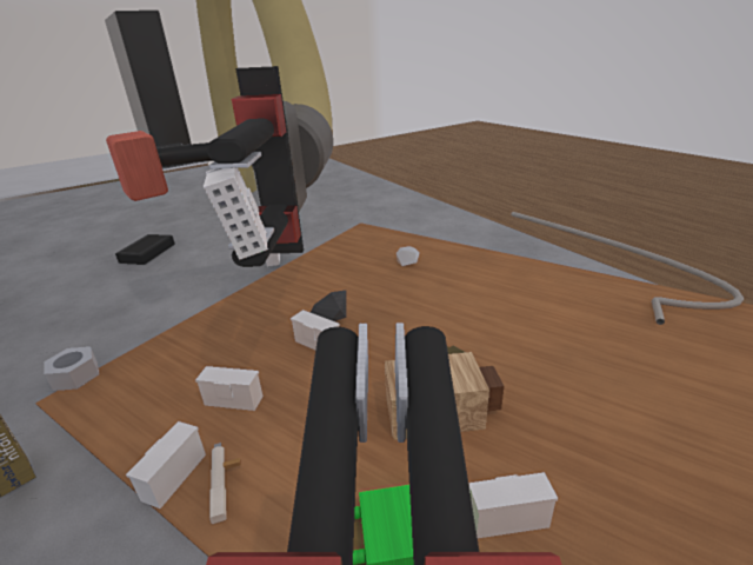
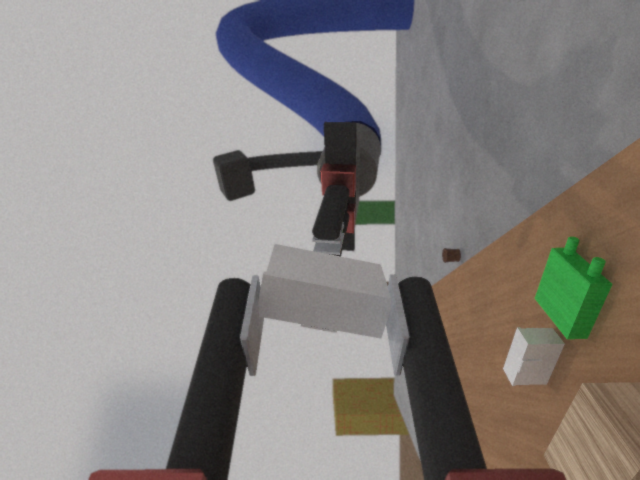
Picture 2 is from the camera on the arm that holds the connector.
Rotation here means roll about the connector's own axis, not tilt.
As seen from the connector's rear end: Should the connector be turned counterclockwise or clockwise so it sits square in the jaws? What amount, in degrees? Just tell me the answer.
Counterclockwise, 13°
